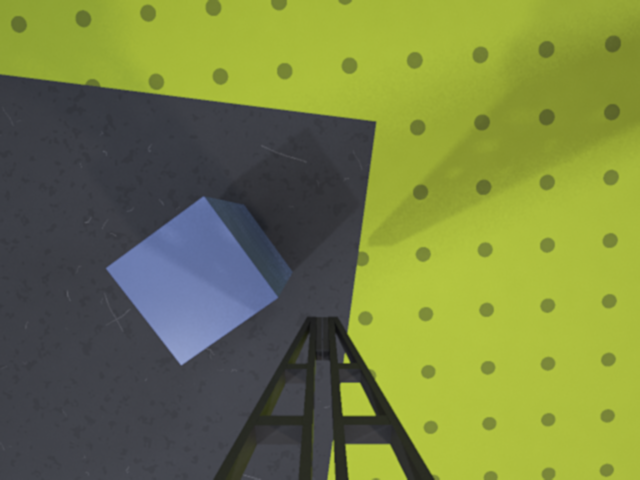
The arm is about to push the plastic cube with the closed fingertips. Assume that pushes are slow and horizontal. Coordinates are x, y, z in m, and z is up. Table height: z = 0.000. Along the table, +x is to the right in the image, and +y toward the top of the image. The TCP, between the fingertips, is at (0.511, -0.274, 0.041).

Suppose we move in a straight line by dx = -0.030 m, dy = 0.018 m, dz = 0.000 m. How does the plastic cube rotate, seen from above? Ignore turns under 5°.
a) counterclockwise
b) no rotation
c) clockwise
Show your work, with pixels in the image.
The push goes from (322, 321) to (253, 281).
In the image, it goes mostly left.
The center of mass is at (218, 270). Projected to the push's height, it's at (202, 278).
The push's line passes above the center of mass.
Pushing left, above the center of mass, turns it counterclockwise.
Answer: a
